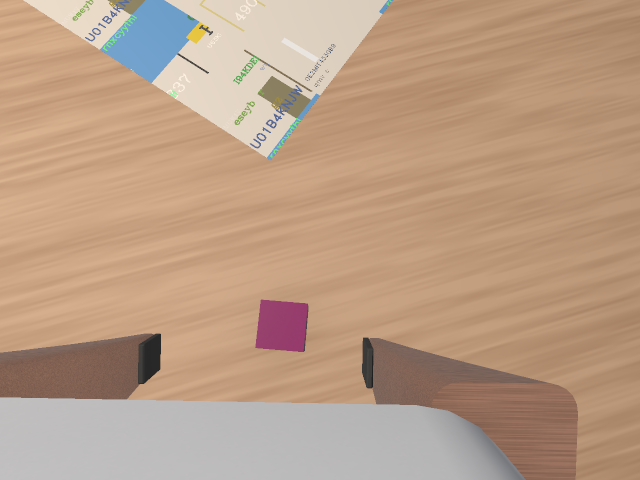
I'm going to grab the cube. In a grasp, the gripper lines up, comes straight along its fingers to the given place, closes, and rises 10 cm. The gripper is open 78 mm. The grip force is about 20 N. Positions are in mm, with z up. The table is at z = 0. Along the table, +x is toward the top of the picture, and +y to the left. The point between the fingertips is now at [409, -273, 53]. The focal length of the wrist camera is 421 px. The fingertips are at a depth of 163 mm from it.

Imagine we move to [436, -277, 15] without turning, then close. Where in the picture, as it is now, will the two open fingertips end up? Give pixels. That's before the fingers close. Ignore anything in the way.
[202, 292] and [361, 295]

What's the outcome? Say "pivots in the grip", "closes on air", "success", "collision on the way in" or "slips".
success
